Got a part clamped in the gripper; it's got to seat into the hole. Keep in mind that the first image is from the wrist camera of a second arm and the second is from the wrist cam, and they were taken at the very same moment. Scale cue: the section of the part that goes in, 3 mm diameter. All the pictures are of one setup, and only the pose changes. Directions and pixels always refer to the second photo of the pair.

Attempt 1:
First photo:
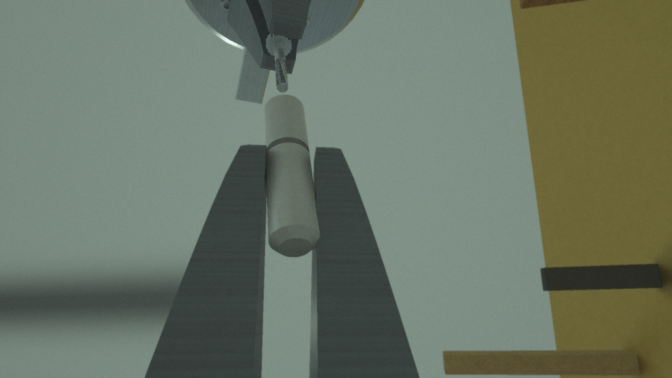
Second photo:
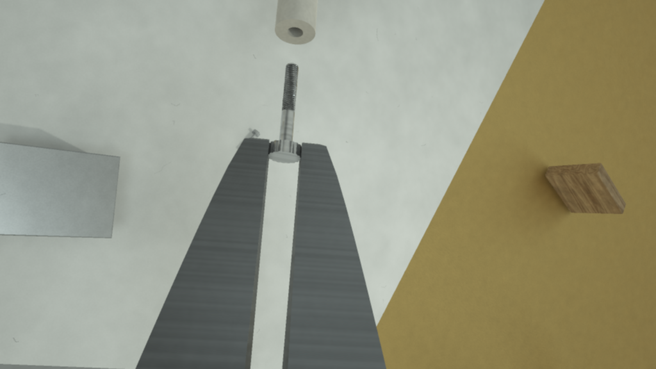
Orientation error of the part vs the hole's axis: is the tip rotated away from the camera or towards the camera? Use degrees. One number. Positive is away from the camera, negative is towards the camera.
0
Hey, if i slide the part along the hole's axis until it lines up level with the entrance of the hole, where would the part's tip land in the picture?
[295, 32]

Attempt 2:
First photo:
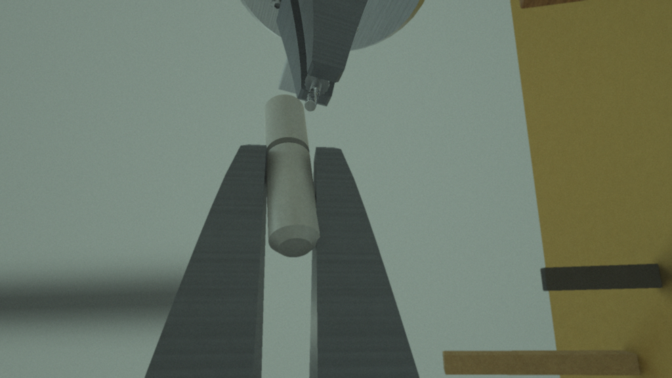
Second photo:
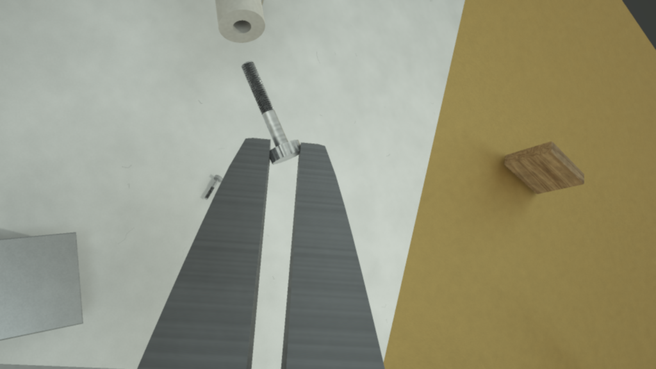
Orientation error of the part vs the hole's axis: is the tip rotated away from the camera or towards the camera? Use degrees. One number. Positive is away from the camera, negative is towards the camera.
-16
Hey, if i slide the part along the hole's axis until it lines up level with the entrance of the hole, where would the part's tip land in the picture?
[245, 49]

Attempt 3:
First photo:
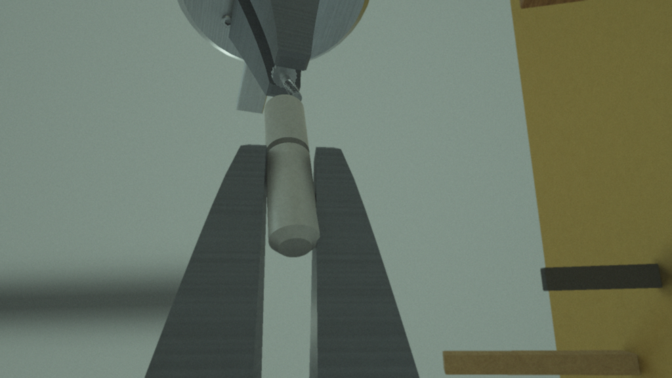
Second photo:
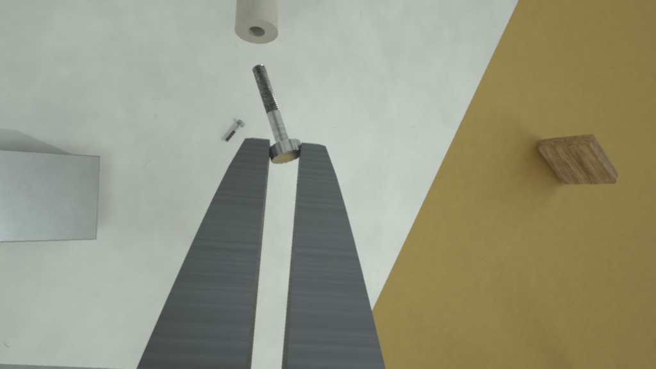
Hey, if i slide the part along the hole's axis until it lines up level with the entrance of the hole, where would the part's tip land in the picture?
[259, 41]

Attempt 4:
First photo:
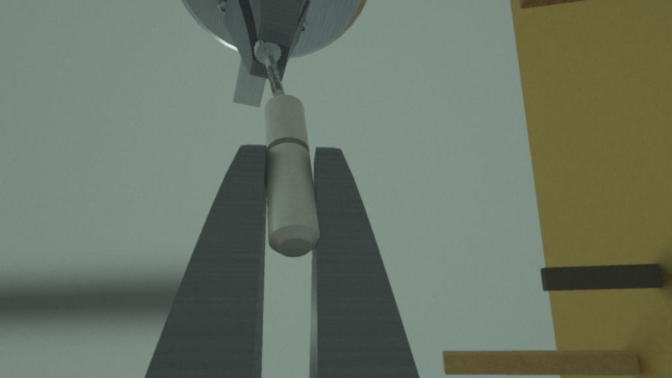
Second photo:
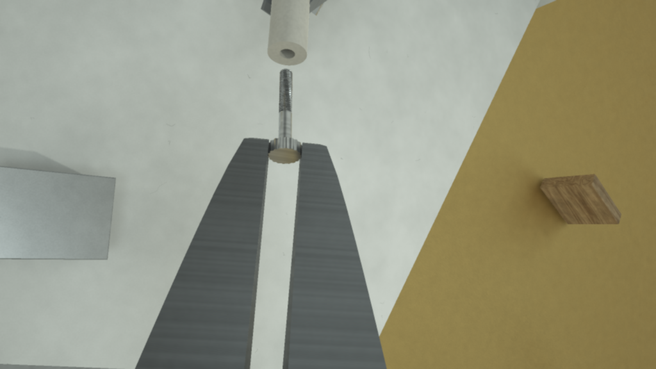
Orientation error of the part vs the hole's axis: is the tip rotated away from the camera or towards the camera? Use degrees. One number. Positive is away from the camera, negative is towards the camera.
6
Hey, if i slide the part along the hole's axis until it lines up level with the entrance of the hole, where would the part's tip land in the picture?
[287, 51]

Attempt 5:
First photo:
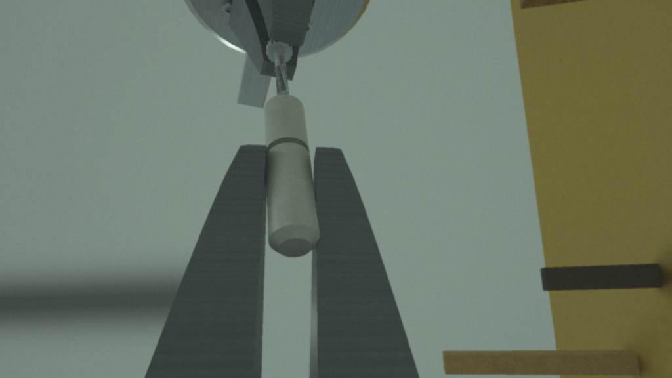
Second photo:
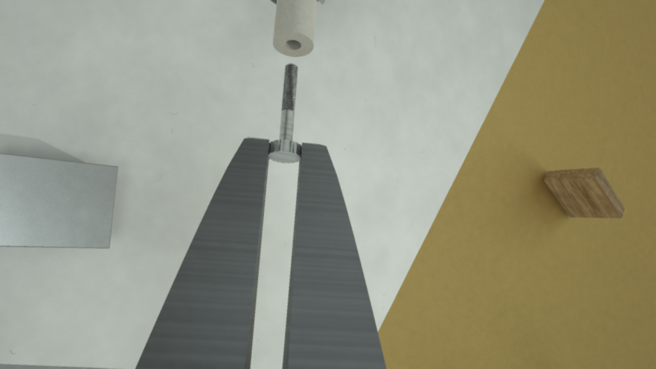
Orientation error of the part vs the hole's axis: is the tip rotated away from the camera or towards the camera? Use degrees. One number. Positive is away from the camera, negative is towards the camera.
0
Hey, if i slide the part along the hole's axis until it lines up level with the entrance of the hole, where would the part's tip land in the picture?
[293, 45]
